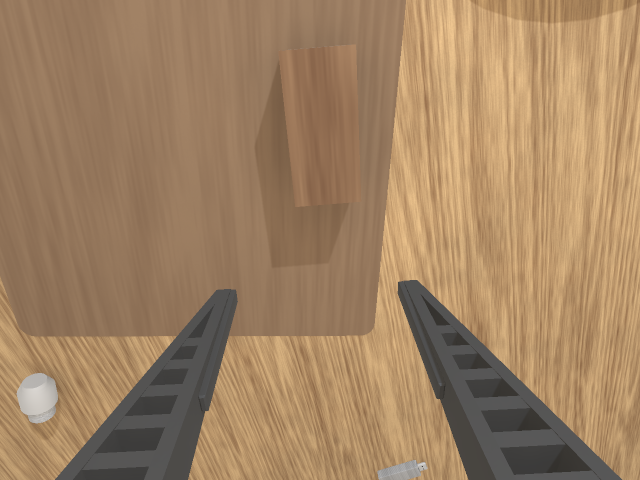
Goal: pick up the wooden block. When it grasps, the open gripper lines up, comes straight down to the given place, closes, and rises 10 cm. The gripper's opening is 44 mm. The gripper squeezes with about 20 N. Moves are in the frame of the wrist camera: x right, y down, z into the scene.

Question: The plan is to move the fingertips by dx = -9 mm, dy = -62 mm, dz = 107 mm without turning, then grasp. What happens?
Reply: A finger hits the wooden block on the way in.
